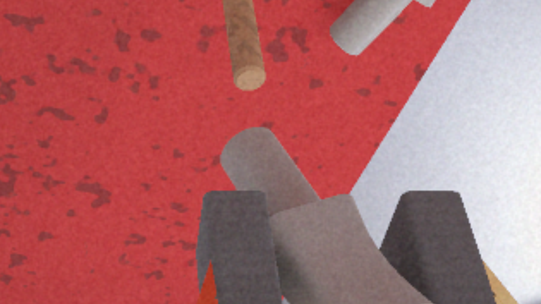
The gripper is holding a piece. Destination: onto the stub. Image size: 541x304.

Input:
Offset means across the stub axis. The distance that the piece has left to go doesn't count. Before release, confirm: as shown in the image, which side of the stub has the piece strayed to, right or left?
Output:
Left

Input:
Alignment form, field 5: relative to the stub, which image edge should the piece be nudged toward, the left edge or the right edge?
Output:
Right edge

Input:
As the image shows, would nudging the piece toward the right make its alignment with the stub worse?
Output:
No

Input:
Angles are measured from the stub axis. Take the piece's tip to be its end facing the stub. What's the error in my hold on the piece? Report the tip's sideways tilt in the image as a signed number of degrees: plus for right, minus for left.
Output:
-19°

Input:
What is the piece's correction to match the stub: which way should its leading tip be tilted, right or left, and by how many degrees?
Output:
Right, 19 degrees

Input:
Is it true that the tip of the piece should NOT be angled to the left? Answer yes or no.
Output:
yes

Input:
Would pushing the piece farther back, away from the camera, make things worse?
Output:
Yes

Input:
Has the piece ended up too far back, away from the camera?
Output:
Yes
